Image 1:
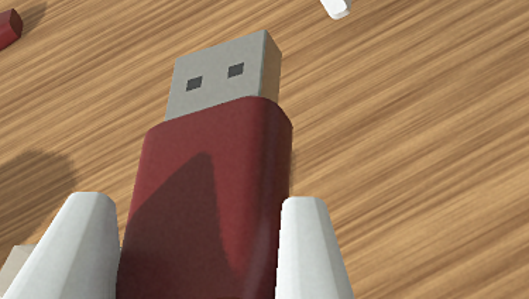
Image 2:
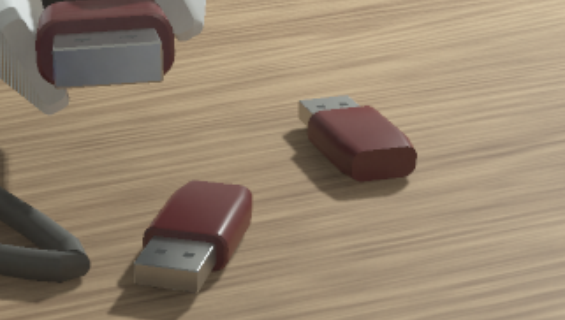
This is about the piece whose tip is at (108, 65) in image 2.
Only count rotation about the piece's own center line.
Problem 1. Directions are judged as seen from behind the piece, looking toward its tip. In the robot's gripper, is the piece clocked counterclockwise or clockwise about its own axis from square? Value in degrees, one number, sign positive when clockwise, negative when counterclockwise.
-25
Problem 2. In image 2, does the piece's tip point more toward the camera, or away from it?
Toward
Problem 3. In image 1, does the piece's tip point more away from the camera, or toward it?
Away
